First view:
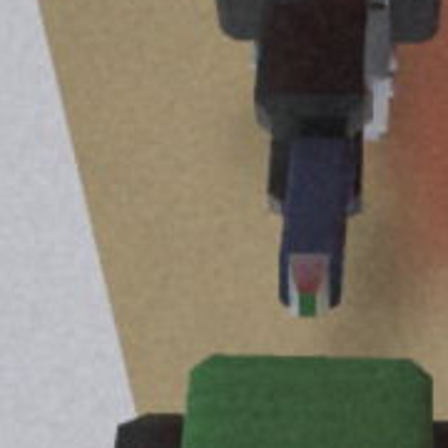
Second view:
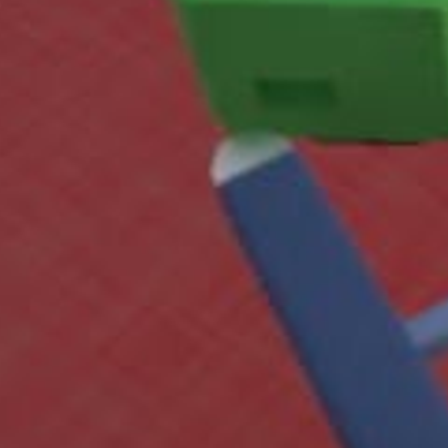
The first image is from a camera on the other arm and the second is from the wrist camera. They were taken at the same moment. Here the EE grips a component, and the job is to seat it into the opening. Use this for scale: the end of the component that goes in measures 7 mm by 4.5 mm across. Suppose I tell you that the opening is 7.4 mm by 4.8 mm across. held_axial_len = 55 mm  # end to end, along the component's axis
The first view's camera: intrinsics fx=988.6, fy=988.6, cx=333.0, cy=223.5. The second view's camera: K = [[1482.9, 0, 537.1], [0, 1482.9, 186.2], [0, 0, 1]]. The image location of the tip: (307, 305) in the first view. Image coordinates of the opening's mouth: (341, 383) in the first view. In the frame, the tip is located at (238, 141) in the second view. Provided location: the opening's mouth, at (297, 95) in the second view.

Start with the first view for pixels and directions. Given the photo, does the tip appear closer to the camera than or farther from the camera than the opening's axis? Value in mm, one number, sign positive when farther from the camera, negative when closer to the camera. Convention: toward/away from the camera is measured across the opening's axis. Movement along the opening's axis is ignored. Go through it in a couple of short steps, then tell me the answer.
The first view: tip at (307, 305), opening at (341, 383)
The second view: tip at (238, 141), opening at (297, 95)
Let g be the gap along the axis, d the offset away from the first view's camera, and s the offset to the right in the first view
s ≈ -4.1 mm
In the first view it looks 8.5 mm out along the axis: 0.94 g - 0.35 d - 0.01 s = 8.5
In the second view it looks -4.5 mm across the axis (right is positive): 0.97 d + 0.25 s = -4.5
Solving: g = 7.7 mm, d = -3.6 mm
Final answer: -3.6
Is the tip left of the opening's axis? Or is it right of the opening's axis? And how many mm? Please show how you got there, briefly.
Tip at (307, 305), opening at (341, 383)
Gap along the axis ≈ 7.8 mm
Pushed straight in, it lands at (304, 370)
Its miss has a component of 38.1 px left
Scale that way ≈ 9.18 px/mm
Offset = 38.1 / 9.18 = 4.2 mm
Final answer: 4.2 mm left
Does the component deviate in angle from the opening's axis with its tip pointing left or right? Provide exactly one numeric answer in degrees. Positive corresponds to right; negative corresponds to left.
-1
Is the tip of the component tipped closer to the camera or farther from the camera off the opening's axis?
closer
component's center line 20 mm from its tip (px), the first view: (316, 219)
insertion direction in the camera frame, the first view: [-0.03, 0.87, -0.50]
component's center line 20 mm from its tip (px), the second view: (337, 322)
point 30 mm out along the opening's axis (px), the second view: (255, 398)
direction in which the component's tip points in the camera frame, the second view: [-0.49, -0.75, 0.44]
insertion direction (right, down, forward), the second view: [0.03, -0.86, 0.51]
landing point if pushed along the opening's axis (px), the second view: (250, 68)
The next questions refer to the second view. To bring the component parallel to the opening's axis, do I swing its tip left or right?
right
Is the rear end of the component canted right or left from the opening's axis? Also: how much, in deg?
30 deg right
